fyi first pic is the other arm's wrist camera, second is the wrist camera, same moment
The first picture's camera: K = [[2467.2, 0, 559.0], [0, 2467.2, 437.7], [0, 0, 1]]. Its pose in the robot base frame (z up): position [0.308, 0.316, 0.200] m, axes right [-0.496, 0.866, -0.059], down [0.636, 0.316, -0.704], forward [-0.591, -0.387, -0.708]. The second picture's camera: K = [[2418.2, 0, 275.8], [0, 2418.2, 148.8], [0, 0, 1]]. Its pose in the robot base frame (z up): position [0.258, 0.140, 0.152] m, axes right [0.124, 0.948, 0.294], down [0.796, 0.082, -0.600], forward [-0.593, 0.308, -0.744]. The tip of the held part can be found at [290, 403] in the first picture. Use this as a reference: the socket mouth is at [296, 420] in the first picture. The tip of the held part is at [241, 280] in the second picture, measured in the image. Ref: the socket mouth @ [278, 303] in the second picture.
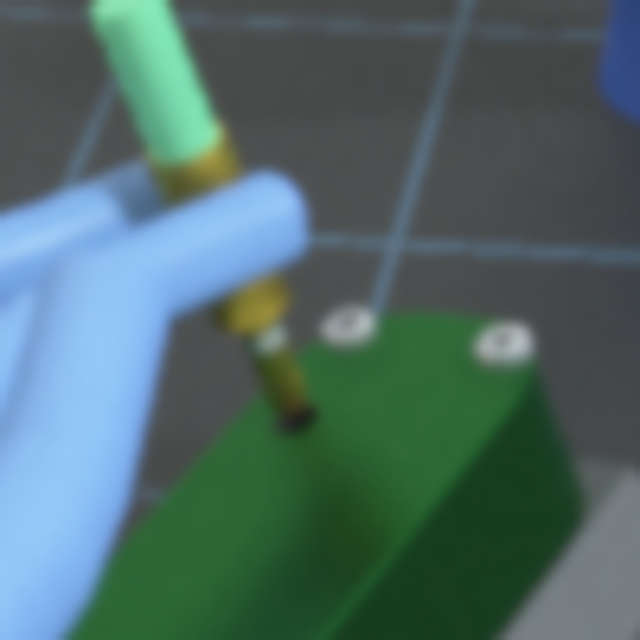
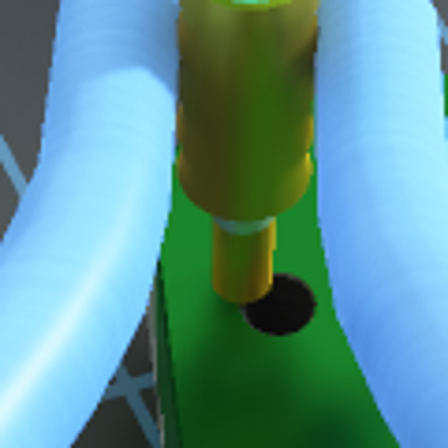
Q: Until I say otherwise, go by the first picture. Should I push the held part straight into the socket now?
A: No. Swing the held part's back end 2° left, pivoting on its tip. Shift the held part 3 mm to the near side. Then push it straight in.
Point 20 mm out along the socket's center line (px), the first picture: [225, 265]
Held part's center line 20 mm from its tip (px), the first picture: [225, 245]
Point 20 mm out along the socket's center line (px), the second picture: [286, 127]
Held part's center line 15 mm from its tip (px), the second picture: [244, 142]
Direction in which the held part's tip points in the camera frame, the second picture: [-0.03, 0.63, 0.77]
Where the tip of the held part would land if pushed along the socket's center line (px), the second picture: [241, 281]
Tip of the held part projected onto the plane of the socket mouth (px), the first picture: [290, 405]

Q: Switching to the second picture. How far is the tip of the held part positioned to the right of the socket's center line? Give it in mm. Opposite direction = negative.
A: -3

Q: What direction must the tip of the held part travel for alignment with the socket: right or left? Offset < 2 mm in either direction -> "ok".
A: Right
